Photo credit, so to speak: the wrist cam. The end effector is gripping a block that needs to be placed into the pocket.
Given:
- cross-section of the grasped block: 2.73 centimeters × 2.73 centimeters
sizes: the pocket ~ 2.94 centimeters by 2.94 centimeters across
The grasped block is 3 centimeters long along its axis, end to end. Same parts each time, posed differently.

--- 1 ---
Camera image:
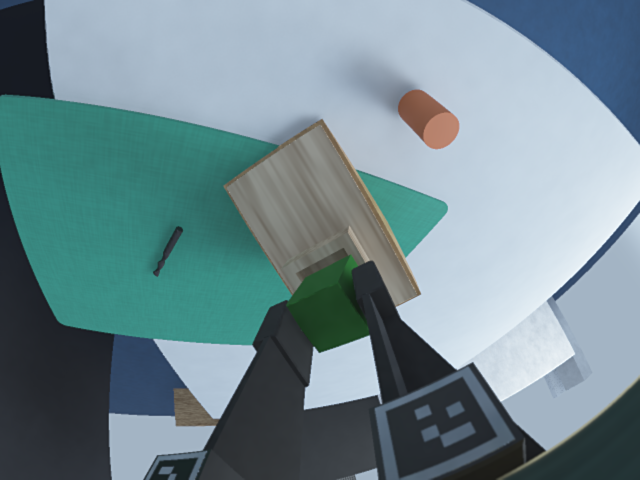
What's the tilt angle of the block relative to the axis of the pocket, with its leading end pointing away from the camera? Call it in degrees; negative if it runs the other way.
-5.3

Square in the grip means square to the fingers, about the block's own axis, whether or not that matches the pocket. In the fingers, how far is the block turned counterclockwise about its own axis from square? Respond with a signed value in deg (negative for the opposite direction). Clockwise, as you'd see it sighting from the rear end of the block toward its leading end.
+5.4
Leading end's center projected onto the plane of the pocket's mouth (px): [343, 282]
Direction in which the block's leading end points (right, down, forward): [0.25, -0.32, 0.91]
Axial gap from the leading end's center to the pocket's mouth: 7.8 mm

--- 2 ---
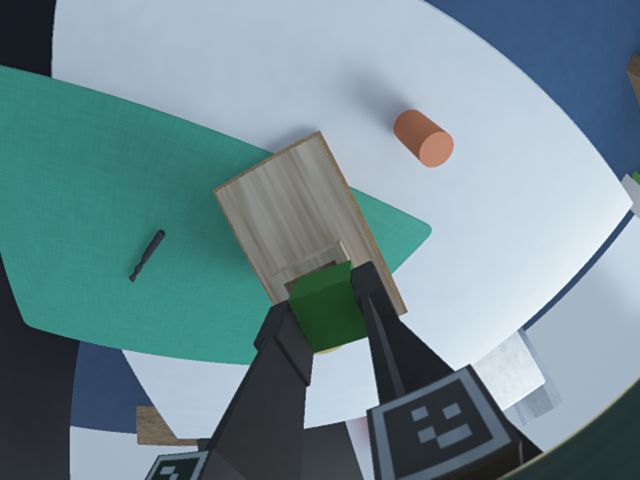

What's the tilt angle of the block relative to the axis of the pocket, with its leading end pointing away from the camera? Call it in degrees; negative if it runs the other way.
-1.6

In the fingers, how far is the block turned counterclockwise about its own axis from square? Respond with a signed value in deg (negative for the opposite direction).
-4.9
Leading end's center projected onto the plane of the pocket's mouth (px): [335, 292]
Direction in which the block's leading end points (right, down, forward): [0.08, -0.19, 0.98]
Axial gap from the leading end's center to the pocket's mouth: 1.3 mm

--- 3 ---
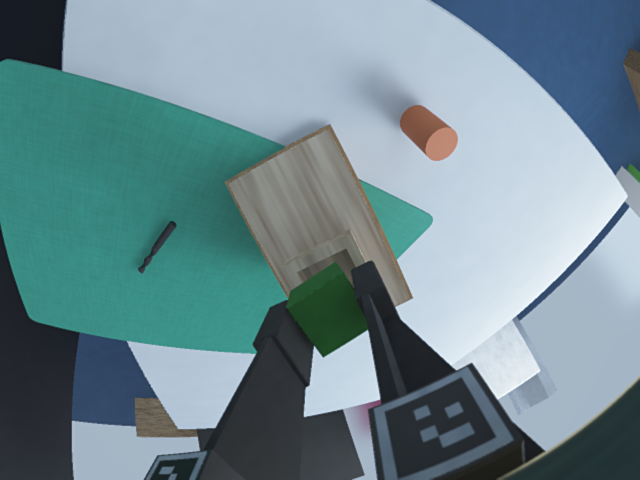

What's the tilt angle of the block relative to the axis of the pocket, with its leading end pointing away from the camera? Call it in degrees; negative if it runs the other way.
+7.7

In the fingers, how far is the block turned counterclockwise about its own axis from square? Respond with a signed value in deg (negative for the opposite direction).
+6.3
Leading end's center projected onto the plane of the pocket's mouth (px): [328, 290]
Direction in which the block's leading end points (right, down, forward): [-0.07, -0.07, 0.99]
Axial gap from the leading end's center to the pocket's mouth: 10.5 mm

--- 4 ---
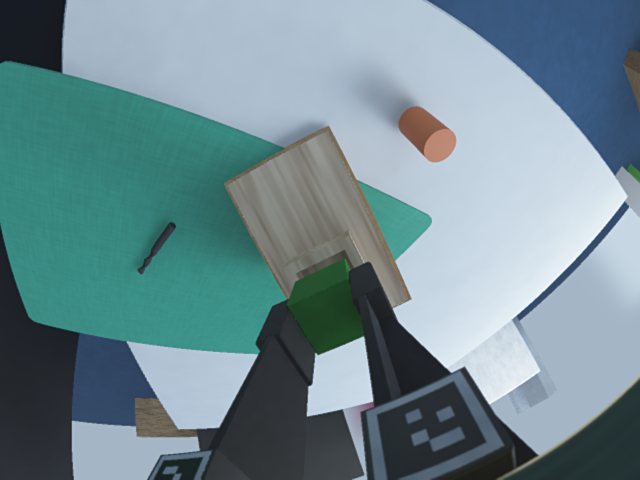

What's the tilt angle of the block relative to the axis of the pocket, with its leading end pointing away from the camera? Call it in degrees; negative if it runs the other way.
0.0

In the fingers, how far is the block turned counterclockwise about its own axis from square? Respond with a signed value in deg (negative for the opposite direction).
0.0
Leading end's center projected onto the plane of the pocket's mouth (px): [332, 285]
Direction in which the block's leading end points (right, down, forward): [0.02, -0.21, 0.98]
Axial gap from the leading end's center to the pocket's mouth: 10.7 mm

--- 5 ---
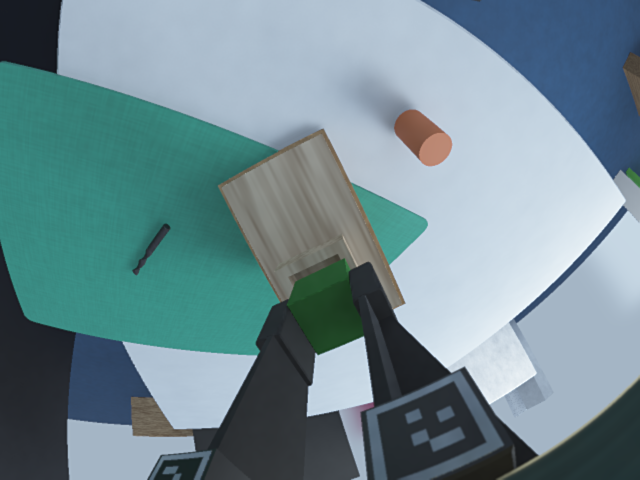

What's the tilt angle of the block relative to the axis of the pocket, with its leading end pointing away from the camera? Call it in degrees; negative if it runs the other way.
-0.1

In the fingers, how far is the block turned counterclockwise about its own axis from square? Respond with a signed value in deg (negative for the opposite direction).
0.0
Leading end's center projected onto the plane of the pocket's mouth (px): [332, 286]
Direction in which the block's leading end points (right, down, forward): [0.02, -0.21, 0.98]
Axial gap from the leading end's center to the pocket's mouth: 9.5 mm

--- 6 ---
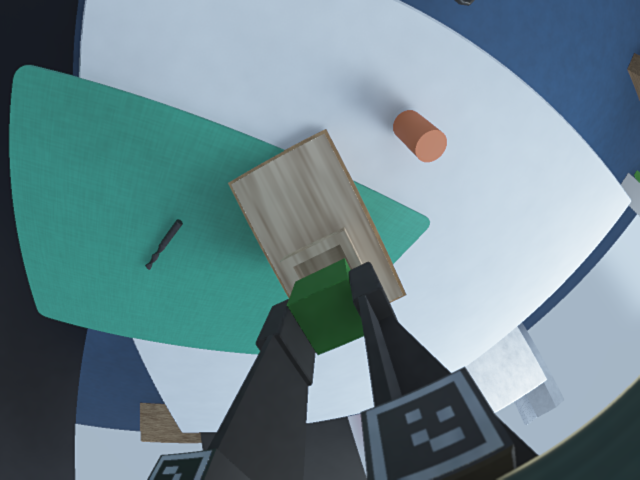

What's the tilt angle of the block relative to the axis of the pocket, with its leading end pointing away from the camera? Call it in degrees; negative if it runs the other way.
-1.7

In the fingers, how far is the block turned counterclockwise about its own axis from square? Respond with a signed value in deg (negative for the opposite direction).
0.0
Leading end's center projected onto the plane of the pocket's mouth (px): [333, 281]
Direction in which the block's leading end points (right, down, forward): [0.02, -0.21, 0.98]
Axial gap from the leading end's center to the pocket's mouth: 19.2 mm

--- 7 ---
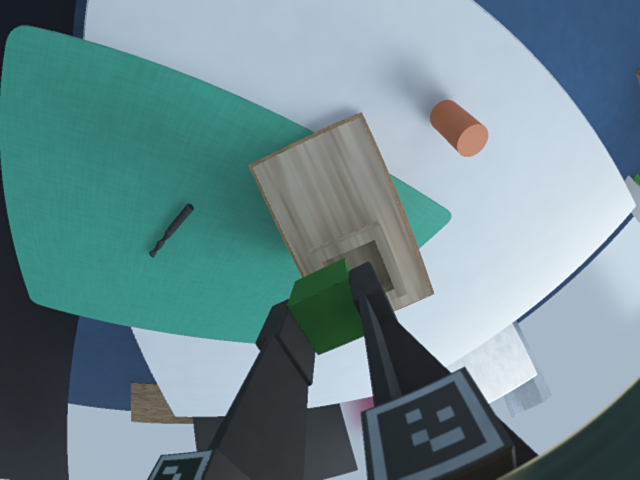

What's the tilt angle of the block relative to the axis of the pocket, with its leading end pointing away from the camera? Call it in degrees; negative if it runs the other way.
+0.4

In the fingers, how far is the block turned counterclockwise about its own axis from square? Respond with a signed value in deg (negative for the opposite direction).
0.0
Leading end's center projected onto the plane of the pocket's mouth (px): [332, 286]
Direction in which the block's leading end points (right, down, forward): [0.01, -0.22, 0.98]
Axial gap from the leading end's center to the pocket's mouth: 7.6 mm
